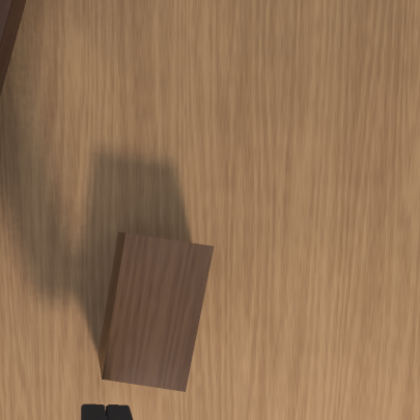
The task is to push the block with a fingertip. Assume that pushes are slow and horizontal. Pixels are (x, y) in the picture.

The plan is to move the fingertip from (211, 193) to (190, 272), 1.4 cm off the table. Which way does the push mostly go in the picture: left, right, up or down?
down

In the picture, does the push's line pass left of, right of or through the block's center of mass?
Right of it

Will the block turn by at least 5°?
Yes.
